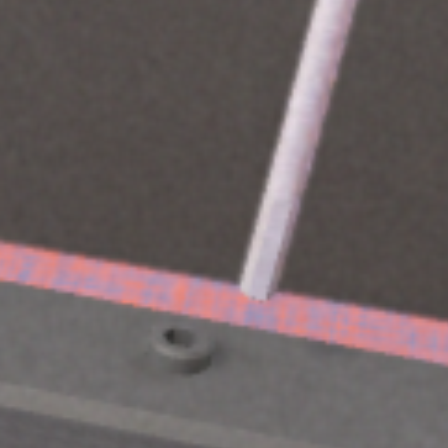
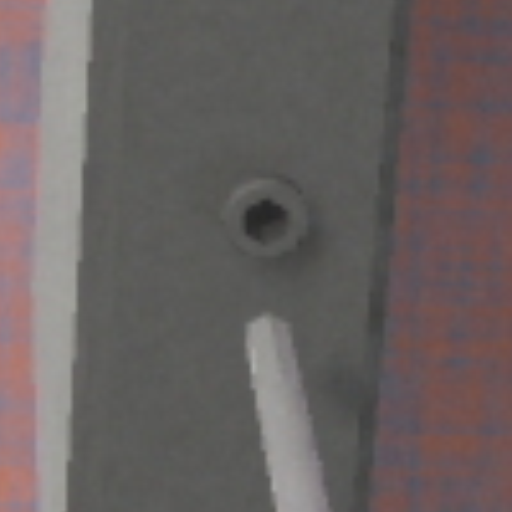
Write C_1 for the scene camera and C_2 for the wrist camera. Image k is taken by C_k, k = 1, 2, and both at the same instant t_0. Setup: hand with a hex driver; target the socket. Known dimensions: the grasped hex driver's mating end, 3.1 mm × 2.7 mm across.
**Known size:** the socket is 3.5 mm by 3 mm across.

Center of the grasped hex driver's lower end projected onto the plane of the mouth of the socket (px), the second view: [261, 302]
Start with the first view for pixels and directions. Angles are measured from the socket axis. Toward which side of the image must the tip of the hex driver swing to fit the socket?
Right
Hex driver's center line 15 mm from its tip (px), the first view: [297, 142]
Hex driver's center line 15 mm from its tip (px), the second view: [288, 438]
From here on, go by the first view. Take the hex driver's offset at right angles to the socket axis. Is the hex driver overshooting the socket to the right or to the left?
right
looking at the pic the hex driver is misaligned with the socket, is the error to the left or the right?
to the right
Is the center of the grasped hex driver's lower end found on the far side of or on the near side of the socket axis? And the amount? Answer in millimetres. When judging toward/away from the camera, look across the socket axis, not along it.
0.2 mm to the near side
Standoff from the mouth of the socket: 5.8 mm
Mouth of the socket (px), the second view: [266, 222]
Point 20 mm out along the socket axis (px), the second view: [288, 330]
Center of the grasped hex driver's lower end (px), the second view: [267, 333]
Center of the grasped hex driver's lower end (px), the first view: [256, 293]
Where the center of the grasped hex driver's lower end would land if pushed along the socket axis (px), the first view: [246, 349]
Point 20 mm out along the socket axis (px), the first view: [214, 137]
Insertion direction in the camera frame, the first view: [-0.09, 0.87, 0.48]
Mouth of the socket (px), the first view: [181, 337]
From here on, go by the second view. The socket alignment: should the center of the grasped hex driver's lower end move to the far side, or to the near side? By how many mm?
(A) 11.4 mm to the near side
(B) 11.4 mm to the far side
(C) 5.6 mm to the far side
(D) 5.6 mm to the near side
D
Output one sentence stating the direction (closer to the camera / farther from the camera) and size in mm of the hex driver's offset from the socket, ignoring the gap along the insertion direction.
The hex driver is 5.6 mm farther from the camera.
